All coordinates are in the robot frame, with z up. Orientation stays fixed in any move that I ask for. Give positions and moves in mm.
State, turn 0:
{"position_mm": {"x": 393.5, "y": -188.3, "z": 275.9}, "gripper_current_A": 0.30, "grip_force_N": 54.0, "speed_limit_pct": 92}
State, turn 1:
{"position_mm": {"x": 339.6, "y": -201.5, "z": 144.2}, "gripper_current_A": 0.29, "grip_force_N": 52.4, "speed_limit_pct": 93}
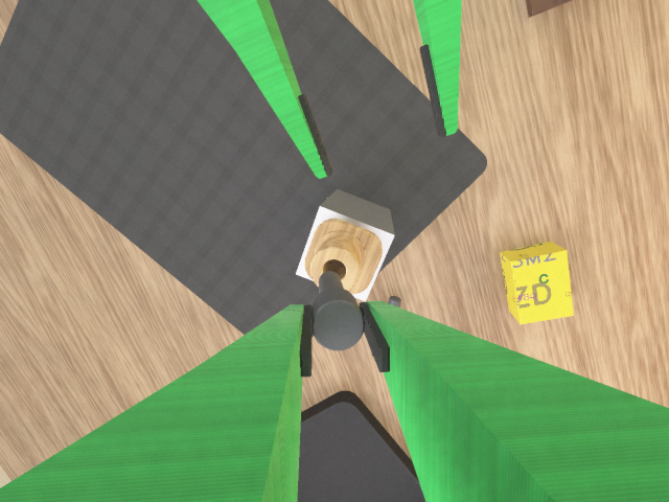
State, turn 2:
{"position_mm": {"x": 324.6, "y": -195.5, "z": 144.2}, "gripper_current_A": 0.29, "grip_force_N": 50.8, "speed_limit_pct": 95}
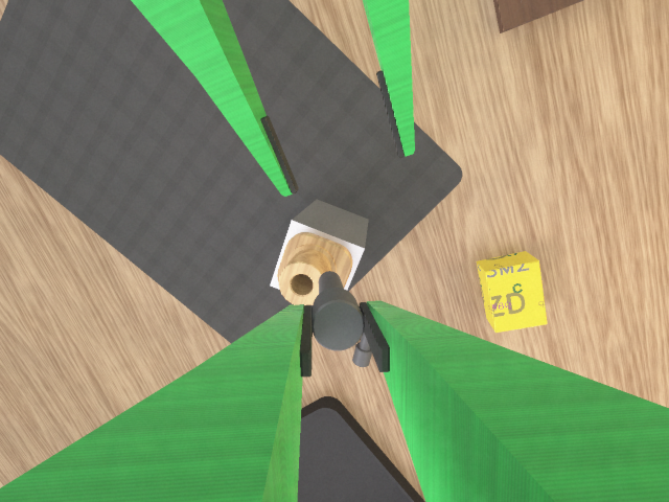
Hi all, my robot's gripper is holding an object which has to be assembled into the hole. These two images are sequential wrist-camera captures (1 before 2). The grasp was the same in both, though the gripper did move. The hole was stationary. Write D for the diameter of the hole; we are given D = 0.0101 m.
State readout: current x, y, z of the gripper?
{"x": 324.6, "y": -195.5, "z": 144.2}
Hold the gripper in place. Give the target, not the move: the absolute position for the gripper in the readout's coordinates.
{"x": 324.6, "y": -195.5, "z": 144.2}
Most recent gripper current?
0.29 A
